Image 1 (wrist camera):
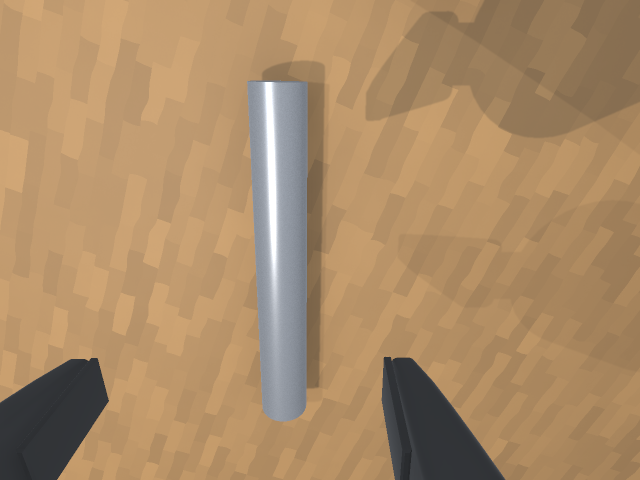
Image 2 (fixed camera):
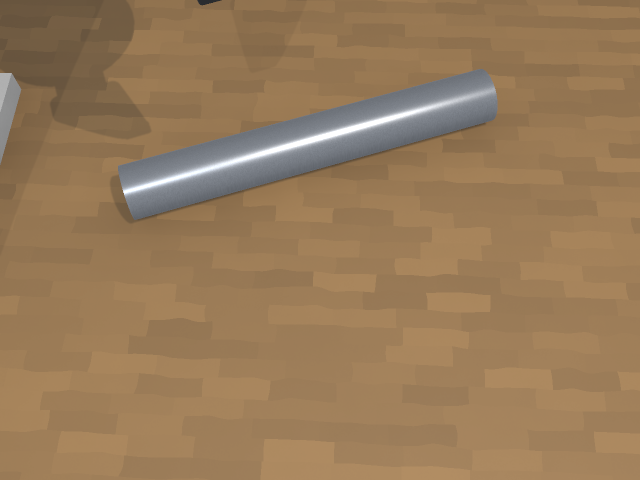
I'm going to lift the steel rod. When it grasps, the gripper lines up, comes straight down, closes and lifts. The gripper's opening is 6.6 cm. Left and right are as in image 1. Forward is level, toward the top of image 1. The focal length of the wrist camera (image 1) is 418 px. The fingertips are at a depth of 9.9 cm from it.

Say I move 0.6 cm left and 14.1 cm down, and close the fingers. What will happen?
It slips out of the fingers as they lift.

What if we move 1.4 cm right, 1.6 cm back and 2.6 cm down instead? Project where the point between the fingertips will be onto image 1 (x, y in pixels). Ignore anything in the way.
(306, 365)

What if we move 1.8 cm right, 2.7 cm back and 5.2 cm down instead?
(320, 342)

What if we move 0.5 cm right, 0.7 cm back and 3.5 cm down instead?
(278, 321)

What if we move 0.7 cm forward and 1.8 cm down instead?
(253, 310)

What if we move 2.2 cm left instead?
(149, 377)

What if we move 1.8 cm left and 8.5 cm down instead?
(238, 242)
